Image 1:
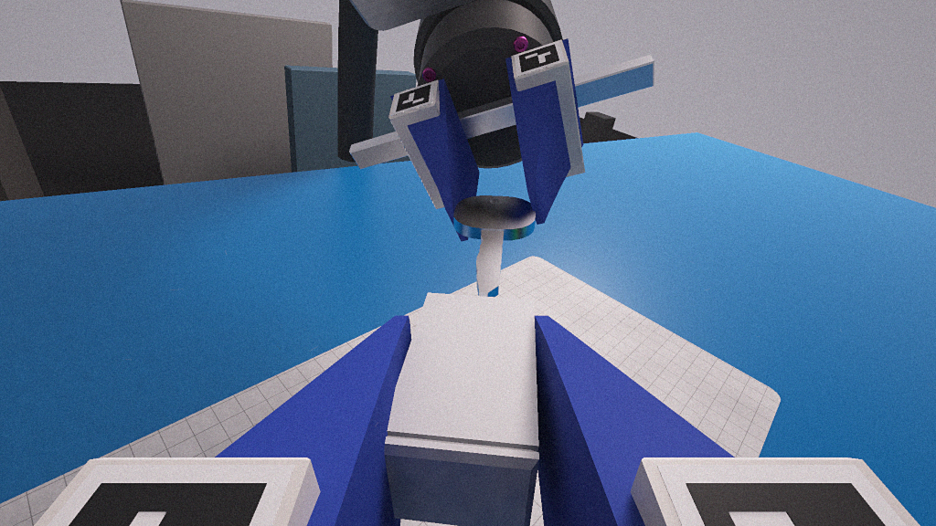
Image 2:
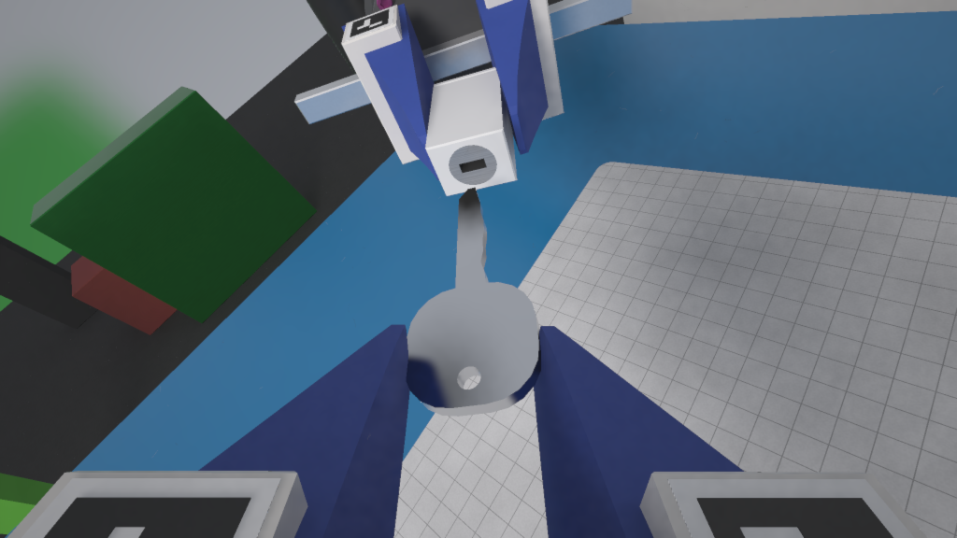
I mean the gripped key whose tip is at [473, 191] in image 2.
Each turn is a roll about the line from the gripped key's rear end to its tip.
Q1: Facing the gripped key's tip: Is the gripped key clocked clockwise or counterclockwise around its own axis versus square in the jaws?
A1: Clockwise

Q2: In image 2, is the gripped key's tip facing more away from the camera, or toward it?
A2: Away
